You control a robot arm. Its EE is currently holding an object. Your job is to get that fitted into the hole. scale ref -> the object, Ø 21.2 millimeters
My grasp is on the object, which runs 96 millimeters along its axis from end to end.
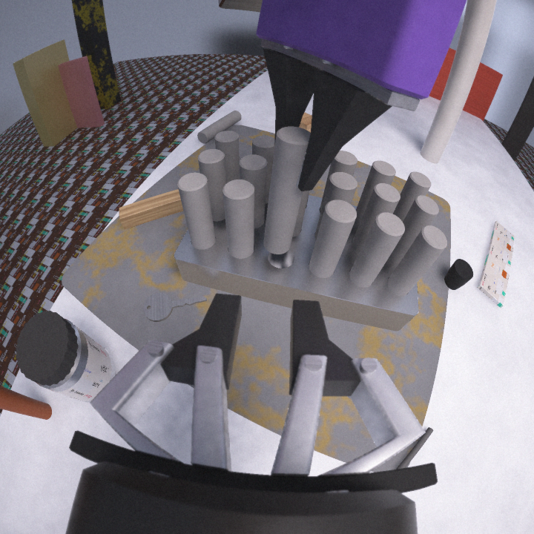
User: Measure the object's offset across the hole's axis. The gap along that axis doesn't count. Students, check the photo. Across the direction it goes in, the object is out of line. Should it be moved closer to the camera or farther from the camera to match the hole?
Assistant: Closer

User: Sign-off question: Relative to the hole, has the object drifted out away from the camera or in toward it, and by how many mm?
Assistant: Out away from the camera, 3 mm
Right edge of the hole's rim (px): [294, 259]
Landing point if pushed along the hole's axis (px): [275, 253]

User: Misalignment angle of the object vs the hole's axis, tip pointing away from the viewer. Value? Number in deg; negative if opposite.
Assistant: -1
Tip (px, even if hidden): [276, 244]

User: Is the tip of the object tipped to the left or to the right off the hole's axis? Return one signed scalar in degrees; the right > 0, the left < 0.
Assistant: -2

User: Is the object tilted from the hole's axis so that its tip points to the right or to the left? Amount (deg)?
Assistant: Left, 2°
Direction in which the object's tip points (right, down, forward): [-0.09, 0.58, 0.81]
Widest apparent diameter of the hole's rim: 27 px
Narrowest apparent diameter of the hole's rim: 21 px
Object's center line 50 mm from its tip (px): [285, 196]
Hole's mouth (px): [281, 257]
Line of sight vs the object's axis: 40°
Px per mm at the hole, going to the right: 1.2
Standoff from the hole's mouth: 12 mm
